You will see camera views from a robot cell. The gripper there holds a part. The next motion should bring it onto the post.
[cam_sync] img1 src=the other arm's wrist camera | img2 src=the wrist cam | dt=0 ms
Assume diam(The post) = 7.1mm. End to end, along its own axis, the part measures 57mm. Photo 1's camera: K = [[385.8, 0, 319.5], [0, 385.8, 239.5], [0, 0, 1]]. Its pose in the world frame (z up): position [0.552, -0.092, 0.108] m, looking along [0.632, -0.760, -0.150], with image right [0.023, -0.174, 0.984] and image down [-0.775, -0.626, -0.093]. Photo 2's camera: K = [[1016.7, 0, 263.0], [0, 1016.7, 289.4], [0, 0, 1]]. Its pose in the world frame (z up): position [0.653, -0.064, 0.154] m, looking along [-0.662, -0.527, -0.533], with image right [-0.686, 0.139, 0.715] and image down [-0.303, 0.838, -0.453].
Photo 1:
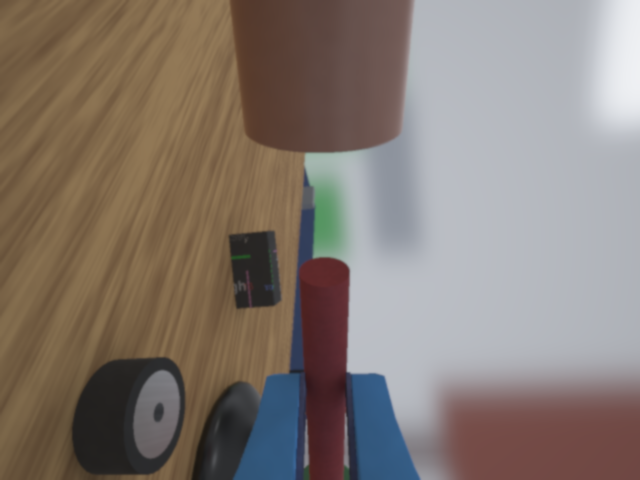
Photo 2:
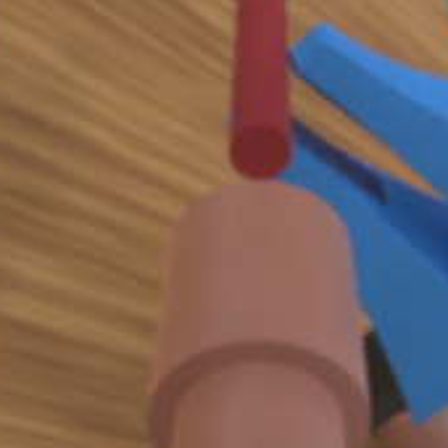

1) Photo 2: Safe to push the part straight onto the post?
Yes. It's lined up and straight, so slide it straight on.
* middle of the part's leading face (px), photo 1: (323, 129)
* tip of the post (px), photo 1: (324, 271)
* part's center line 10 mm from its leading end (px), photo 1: (322, 27)
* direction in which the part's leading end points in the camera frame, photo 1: [0.01, 0.86, 0.51]
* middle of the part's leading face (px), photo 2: (259, 256)
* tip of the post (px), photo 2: (260, 153)
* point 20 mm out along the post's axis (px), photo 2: (259, 259)
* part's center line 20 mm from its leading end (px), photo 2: (258, 403)
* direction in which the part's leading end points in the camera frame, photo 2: [0.00, -0.61, 0.79]
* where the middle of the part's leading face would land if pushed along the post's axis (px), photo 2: (260, 153)
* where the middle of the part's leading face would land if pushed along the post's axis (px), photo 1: (324, 271)
